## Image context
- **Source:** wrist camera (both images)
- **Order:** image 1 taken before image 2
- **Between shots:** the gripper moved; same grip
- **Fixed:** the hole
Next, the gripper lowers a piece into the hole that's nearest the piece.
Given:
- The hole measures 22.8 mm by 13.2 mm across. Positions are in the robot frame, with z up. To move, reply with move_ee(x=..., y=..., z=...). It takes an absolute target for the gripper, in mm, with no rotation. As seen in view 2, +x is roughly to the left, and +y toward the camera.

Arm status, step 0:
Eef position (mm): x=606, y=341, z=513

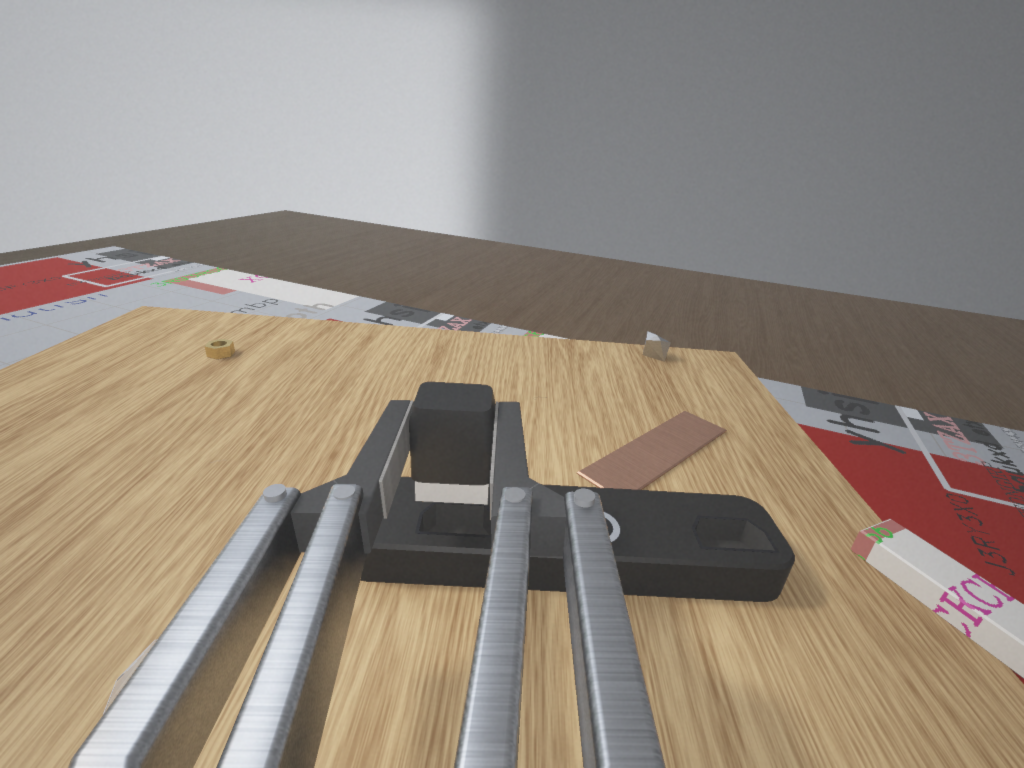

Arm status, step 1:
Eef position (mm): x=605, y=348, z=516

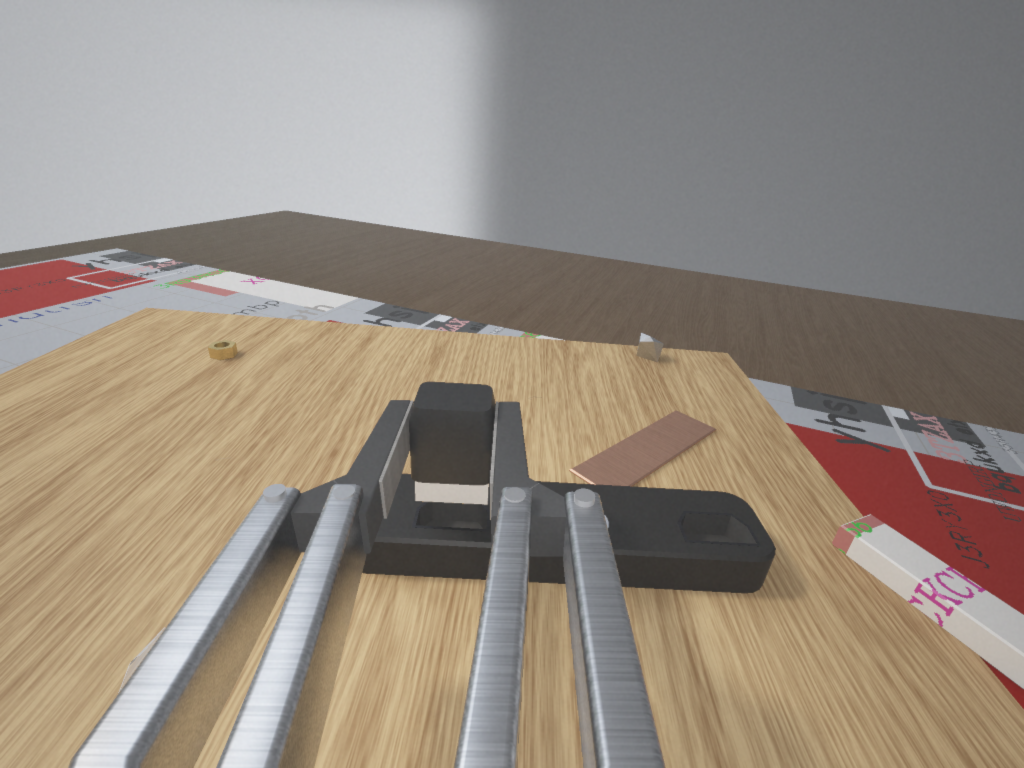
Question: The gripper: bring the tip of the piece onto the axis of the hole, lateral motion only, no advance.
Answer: move_ee(x=605, y=348, z=516)
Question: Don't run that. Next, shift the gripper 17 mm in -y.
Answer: move_ee(x=605, y=331, z=516)
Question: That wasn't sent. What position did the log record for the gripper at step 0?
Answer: x=606, y=341, z=513
